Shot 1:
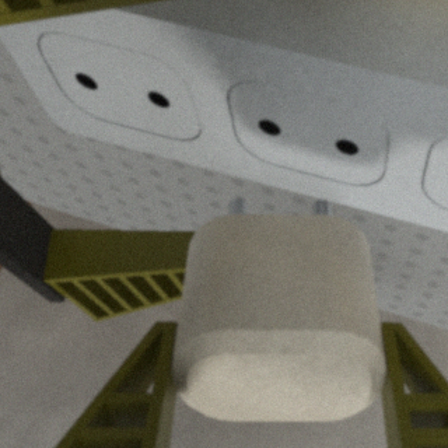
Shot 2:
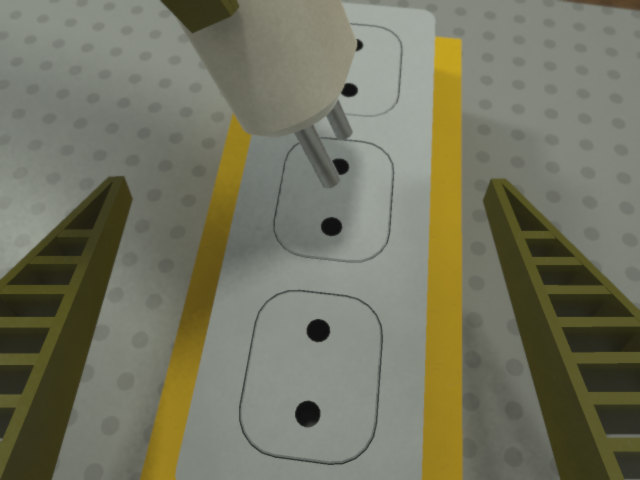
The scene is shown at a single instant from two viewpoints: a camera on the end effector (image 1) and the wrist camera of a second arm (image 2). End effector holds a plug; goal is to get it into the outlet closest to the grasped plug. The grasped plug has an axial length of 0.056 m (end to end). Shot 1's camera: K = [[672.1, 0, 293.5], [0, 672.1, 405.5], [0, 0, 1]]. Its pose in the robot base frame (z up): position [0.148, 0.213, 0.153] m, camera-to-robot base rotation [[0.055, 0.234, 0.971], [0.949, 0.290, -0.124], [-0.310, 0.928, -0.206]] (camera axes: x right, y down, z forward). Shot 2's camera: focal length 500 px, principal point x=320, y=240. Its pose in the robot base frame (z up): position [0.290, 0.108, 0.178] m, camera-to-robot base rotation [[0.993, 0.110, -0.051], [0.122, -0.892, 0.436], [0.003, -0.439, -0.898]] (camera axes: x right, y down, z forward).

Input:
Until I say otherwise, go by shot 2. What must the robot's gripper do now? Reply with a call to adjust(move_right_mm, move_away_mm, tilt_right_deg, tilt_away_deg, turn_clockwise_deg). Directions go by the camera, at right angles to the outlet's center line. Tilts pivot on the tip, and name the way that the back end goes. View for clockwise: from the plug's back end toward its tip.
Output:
adjust(-0.4, 0.9, 26, -22, 0)
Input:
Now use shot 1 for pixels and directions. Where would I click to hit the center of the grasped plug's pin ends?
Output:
x=279, y=206
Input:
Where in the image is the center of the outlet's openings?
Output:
x=307, y=137
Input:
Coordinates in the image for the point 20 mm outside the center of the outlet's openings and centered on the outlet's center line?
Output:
x=280, y=212
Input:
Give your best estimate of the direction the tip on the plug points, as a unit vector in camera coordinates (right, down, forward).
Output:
[-0.01, -0.76, 0.65]
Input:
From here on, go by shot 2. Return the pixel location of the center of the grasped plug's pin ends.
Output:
x=339, y=158
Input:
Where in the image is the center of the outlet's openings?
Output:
x=335, y=195
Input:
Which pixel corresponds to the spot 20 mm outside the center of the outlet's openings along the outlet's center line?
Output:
x=338, y=151
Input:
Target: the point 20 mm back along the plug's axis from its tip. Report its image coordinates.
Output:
x=302, y=84
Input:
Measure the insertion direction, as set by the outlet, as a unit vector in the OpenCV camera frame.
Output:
[0.00, 0.44, 0.90]
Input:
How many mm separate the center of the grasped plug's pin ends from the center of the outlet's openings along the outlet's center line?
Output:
18 mm
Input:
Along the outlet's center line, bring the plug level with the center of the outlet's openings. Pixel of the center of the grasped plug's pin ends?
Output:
x=336, y=198
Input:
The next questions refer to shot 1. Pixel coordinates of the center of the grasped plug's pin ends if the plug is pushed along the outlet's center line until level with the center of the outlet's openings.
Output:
x=304, y=137
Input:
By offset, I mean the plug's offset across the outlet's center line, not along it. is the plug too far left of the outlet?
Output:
yes
